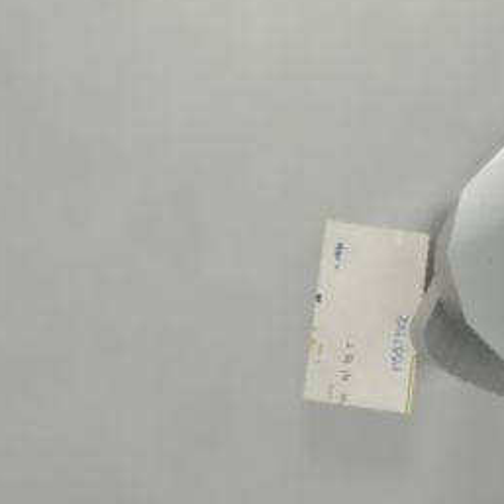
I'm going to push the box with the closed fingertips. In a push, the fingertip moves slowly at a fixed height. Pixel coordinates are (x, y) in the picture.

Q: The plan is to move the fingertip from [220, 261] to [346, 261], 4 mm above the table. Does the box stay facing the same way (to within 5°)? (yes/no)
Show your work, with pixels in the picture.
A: In the picture, it goes mostly right.
The center of mass is at [366, 315].
The push's line passes above the center of mass.
Pushing right, above the center of mass, turns it clockwise.
Answer: no
